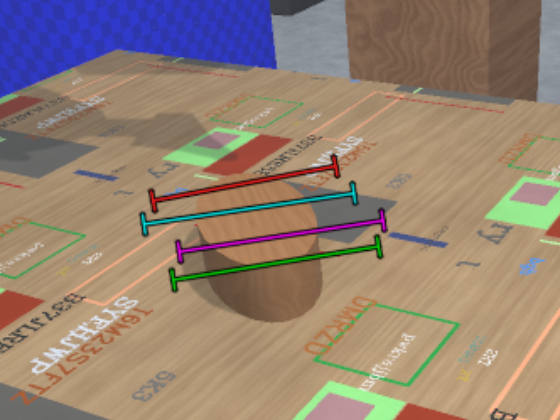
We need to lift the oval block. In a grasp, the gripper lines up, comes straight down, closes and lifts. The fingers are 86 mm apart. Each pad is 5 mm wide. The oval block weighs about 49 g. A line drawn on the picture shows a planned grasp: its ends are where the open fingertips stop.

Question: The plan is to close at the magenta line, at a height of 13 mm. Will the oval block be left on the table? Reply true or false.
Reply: false
